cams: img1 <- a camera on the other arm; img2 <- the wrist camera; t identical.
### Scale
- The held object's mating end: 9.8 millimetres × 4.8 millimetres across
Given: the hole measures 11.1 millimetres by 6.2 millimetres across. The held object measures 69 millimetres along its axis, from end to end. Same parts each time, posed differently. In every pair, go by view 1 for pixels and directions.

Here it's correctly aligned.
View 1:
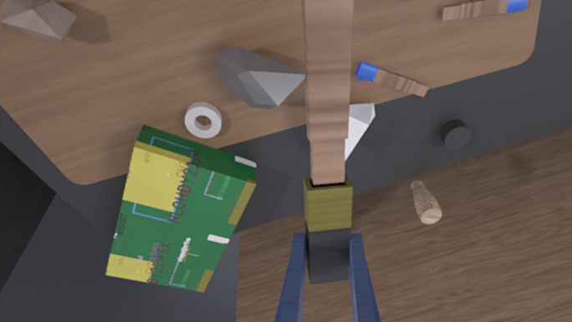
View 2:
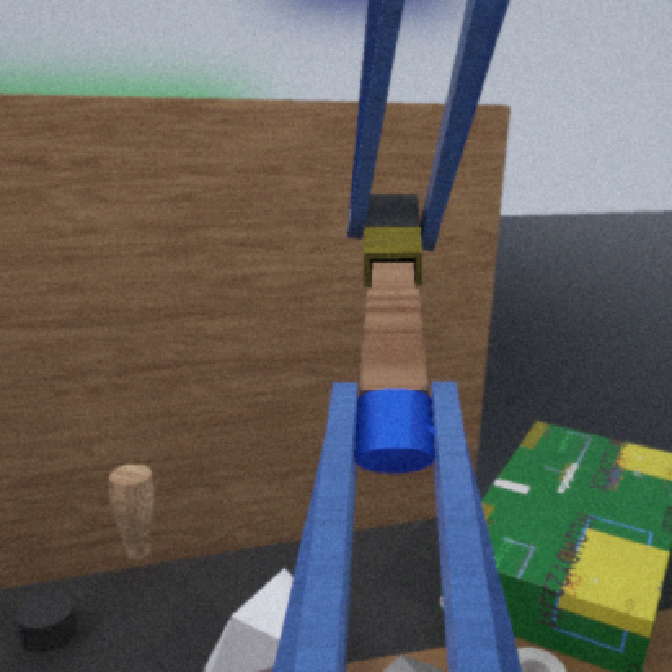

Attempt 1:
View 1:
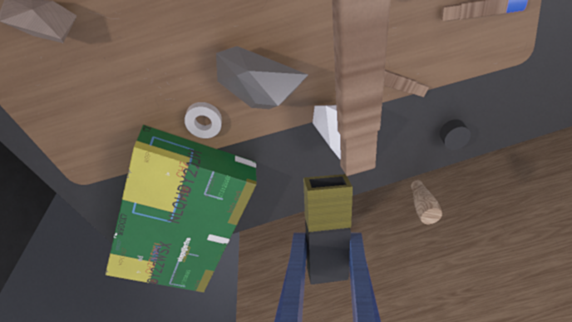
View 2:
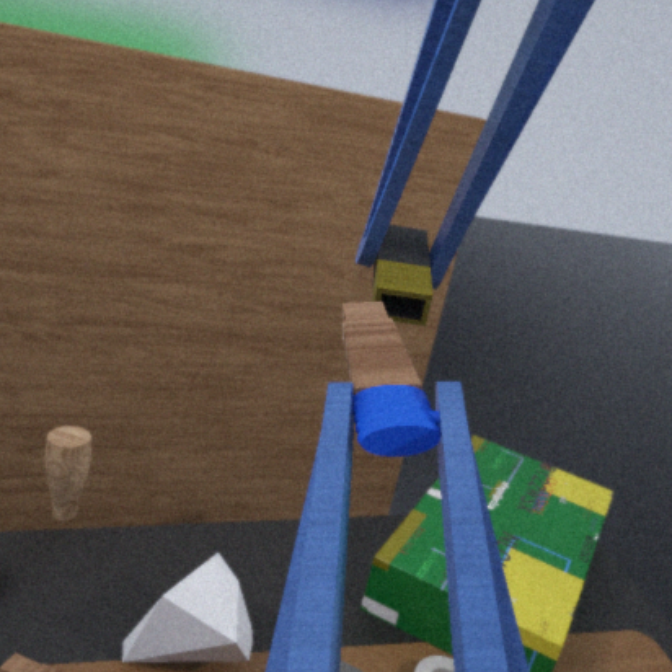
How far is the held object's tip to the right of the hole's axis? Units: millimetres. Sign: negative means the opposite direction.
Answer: 9.5
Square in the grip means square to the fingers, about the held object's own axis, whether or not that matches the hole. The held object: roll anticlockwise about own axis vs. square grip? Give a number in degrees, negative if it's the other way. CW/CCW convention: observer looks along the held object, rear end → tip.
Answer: 0.2
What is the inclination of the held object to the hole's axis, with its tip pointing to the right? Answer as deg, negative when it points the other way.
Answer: 1.8
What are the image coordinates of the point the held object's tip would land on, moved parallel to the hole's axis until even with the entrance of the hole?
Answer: [357, 178]

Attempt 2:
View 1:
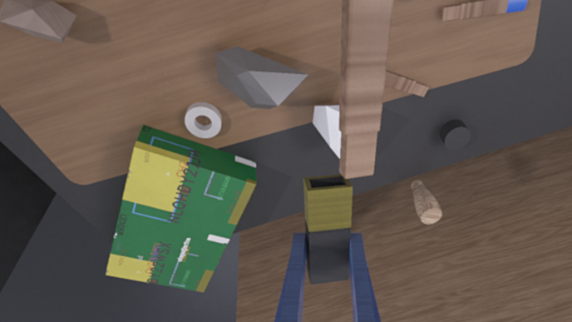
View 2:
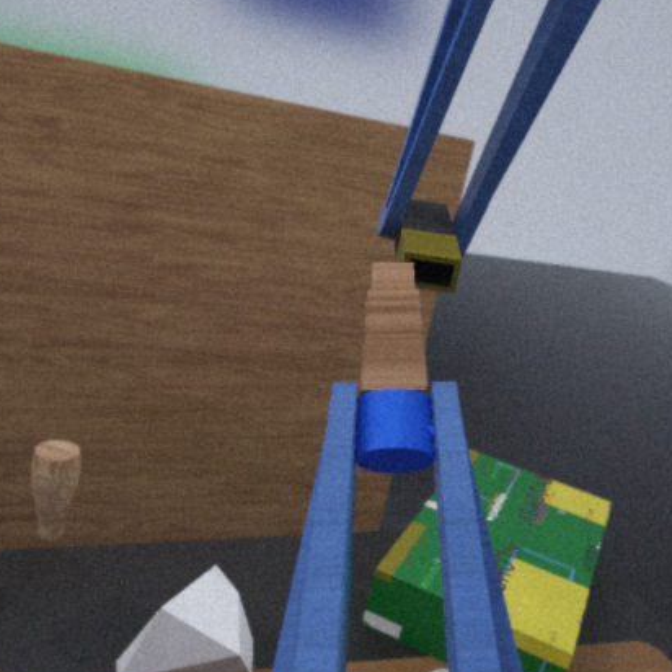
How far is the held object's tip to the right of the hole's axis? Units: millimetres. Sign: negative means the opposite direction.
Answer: 9.1
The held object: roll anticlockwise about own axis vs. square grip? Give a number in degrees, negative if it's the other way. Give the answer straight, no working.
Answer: 0.0
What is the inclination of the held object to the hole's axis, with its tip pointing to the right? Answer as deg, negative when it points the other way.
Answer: -1.2
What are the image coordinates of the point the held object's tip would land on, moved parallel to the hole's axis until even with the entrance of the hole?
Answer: [356, 179]

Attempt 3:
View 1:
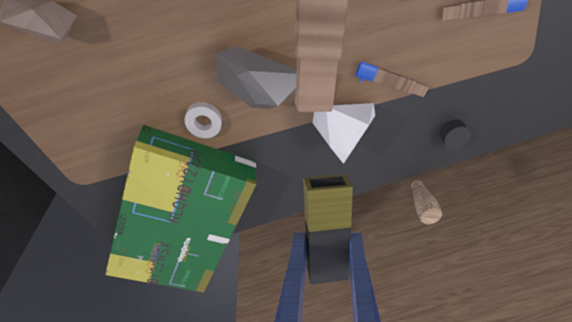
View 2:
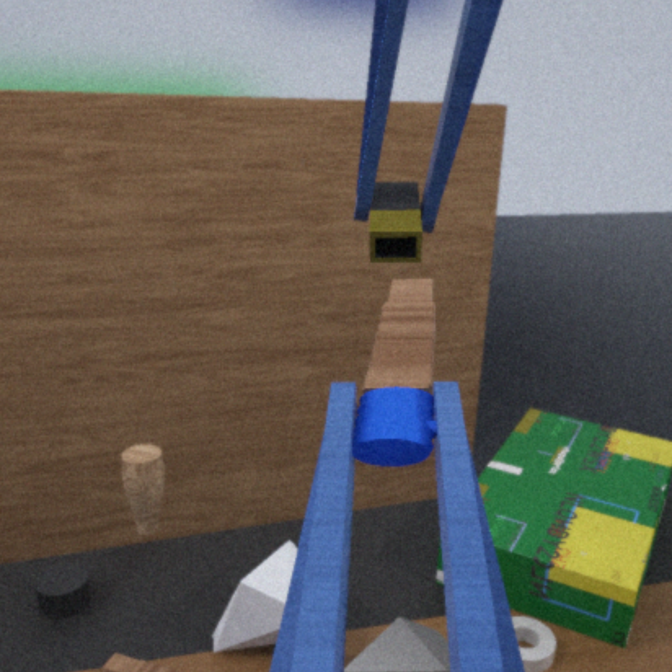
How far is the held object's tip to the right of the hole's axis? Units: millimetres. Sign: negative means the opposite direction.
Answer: -3.9
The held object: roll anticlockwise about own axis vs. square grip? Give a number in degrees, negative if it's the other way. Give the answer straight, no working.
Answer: 2.2
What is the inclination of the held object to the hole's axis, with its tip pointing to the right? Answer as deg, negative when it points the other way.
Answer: -5.3
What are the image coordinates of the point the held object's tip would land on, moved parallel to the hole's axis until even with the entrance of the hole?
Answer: [315, 183]

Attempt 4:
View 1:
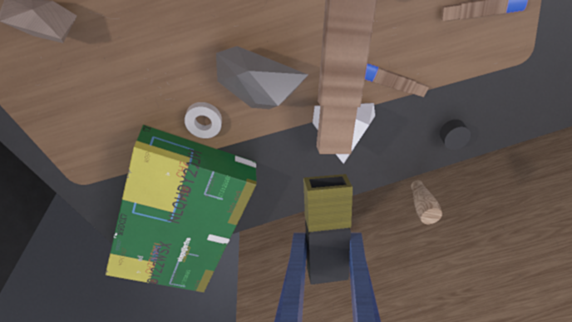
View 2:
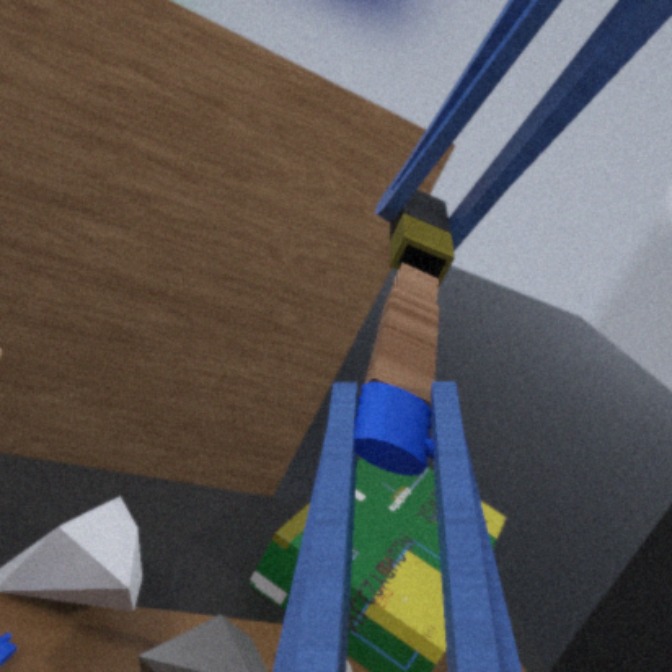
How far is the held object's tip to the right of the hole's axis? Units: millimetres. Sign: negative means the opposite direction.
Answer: 1.8
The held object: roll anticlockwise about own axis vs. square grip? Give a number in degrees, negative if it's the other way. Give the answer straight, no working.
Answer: -24.8
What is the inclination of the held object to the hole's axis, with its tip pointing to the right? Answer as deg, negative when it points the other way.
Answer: -5.8
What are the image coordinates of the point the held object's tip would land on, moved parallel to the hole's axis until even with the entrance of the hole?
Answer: [333, 181]
